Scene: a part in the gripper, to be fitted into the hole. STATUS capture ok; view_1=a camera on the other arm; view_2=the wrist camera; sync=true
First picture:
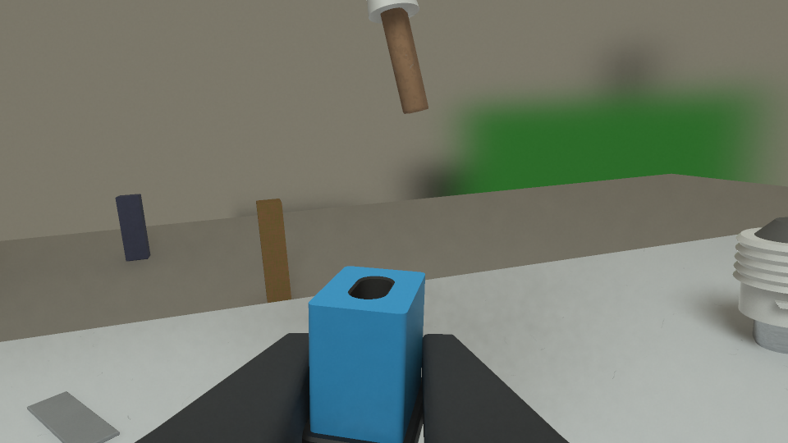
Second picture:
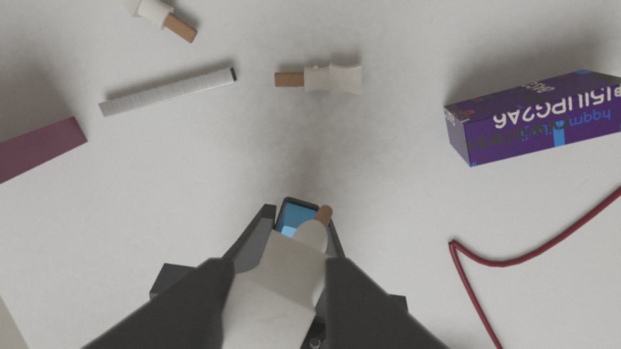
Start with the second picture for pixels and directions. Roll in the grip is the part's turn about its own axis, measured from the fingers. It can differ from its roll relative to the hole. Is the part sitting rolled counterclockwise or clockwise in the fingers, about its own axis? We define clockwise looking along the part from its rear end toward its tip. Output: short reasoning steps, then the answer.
Across its tip, its midline runs from (317, 214) to (329, 219)
Square in the fingers, that would run from (317, 216) to (330, 217)
So it's rolled about 20° clockwise
=> Clockwise

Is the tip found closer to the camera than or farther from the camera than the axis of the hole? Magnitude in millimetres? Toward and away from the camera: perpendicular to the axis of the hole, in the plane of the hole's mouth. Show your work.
The second picture: tip at (323, 217), hole at (293, 249)
The first picture: tip at (416, 111), hole at (372, 286)
Let g be the gap along the axis, d the offset away from the second picture's camera, and s the offset to the right in the second picture
s ≈ 10.3 mm
In the second picture it looks -10.6 mm out along the axis: 0.55 g + 0.84 d - 0.05 s = -10.6
In the first picture it looks 35.3 mm out along the axis: 0.94 g - 0.33 d + 0.02 s = 35.3
Solving: g = 26.9 mm, d = -29.6 mm
=> 29.6 mm closer

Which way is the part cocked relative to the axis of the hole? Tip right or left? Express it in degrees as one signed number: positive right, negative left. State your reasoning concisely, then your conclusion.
Tip at (323, 217)
50 mm back along its center line: (269, 315)
If it were straight, that would be at (331, 336)
The difference has a component of 62.5 px left
At about 5.0 px/mm, that's 62.5 / 5.0 = 12.5 mm
Its rear end leans asin(12.5 / 50) = 14° that way, so its tip points right
=> 14

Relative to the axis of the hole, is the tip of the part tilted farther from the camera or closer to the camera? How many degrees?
4 degrees farther

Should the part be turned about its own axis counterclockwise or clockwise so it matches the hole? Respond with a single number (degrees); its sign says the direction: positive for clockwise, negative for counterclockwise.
-1

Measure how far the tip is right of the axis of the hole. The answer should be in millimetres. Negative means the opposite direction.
10.3

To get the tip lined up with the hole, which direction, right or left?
Left

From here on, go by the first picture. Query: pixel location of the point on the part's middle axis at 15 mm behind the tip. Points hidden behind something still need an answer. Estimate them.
(399, 35)

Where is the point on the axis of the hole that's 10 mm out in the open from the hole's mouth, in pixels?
(372, 224)

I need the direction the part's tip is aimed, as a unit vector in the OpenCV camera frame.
[0.23, 0.96, 0.17]

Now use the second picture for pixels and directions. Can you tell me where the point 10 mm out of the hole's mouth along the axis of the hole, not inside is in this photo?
(293, 264)

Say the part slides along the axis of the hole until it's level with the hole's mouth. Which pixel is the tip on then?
(321, 183)

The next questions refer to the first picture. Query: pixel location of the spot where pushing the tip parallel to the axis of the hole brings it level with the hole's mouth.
(412, 239)
